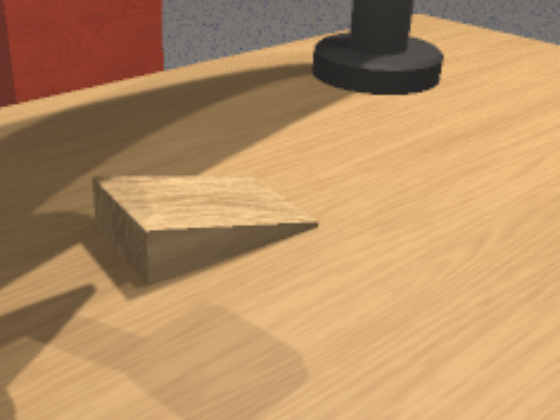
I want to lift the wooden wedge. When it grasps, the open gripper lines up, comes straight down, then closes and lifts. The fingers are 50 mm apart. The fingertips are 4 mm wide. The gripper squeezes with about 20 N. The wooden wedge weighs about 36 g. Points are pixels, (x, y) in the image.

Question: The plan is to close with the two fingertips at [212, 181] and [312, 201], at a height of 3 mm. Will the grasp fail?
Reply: Yes
